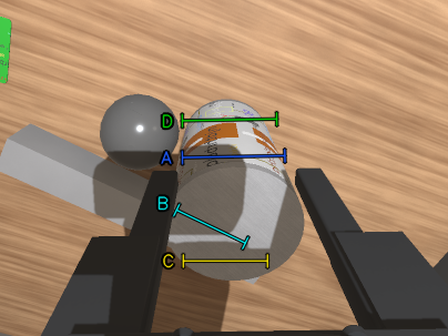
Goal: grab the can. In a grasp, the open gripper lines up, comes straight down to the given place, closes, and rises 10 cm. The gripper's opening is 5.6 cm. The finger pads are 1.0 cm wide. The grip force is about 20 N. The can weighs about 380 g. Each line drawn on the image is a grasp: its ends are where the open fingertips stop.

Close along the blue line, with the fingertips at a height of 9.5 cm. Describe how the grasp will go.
It slips out as the fingers close.
